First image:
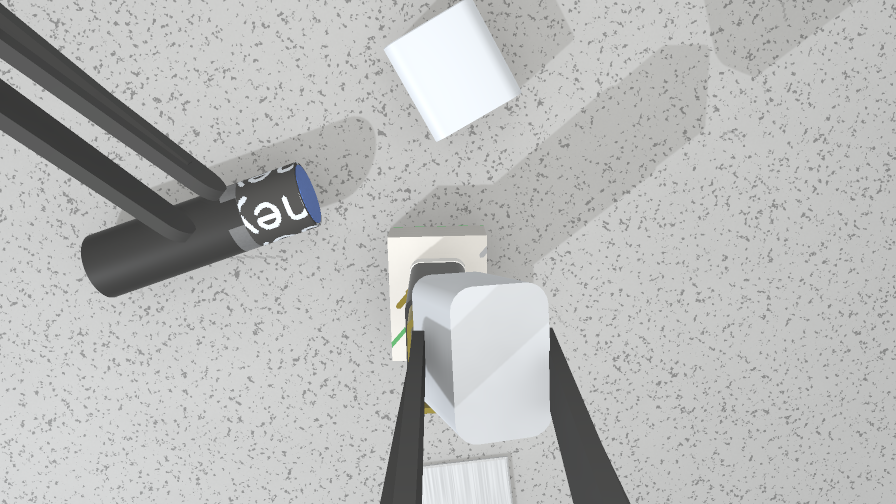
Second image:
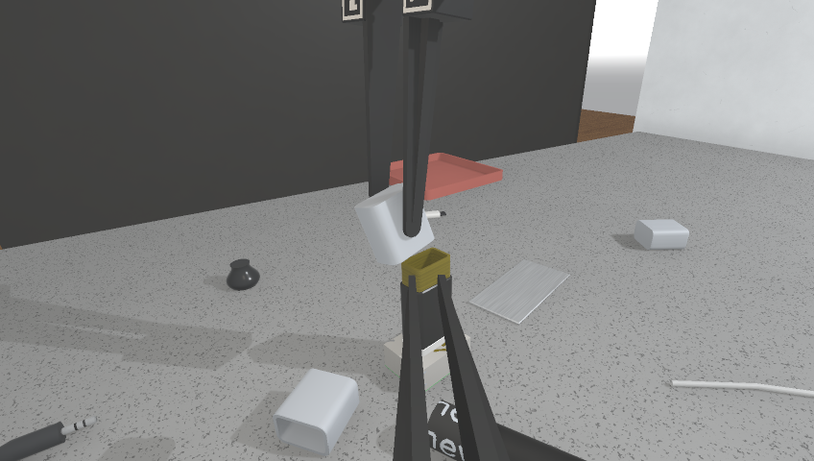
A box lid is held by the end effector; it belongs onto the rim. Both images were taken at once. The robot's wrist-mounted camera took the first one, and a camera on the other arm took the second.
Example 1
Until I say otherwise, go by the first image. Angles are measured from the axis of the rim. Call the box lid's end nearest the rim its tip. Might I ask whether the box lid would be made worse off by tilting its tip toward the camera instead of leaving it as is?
No
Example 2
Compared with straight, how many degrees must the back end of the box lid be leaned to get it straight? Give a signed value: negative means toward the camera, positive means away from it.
+11°
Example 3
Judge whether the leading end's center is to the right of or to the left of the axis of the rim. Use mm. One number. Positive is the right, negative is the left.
4.1
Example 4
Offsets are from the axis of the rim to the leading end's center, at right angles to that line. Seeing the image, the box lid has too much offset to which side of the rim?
The right
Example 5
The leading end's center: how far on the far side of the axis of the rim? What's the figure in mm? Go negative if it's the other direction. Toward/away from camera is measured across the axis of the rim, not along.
-10.0
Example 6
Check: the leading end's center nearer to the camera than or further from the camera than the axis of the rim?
nearer
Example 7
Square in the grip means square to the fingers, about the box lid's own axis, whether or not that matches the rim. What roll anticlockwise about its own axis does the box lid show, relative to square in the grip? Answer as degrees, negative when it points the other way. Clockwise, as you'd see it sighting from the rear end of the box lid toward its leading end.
1
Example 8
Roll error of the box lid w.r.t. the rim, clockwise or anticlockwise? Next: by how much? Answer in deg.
0 deg
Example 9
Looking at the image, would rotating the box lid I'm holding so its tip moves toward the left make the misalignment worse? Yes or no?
Yes
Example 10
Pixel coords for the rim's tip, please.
(438, 366)
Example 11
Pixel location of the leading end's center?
(455, 337)
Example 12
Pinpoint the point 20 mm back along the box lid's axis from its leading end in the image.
(483, 352)
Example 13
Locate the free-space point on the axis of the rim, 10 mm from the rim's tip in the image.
(438, 383)
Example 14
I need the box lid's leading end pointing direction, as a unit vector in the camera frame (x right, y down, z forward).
[-0.27, -0.04, 0.96]
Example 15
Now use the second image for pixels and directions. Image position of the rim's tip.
(426, 258)
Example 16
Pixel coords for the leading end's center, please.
(406, 250)
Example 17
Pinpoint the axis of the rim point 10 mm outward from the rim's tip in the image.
(425, 241)
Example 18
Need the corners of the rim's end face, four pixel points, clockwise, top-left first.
(399, 261), (432, 246), (452, 255), (418, 271)
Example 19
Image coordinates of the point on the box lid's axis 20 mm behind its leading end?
(392, 214)
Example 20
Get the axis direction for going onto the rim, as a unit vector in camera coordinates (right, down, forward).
[0.03, 0.91, 0.41]
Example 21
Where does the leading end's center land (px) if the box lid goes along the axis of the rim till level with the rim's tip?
(406, 262)
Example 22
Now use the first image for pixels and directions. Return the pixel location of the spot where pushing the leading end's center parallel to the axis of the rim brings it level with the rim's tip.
(454, 326)
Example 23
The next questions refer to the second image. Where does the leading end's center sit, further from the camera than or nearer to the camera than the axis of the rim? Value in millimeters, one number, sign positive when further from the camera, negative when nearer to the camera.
-3.7
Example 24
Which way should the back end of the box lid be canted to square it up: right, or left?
It should be canted right.
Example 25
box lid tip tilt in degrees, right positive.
18
